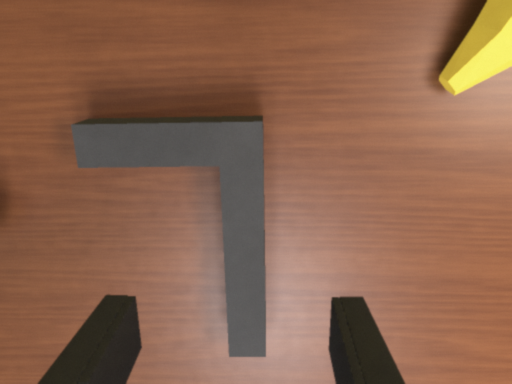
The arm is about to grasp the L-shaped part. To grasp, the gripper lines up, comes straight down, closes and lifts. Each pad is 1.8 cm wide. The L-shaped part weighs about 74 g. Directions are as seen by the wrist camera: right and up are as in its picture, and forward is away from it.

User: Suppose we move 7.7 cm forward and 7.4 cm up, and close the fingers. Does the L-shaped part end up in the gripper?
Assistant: No.

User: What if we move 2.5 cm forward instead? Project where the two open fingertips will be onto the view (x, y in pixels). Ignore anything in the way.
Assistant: (159, 299) and (316, 300)
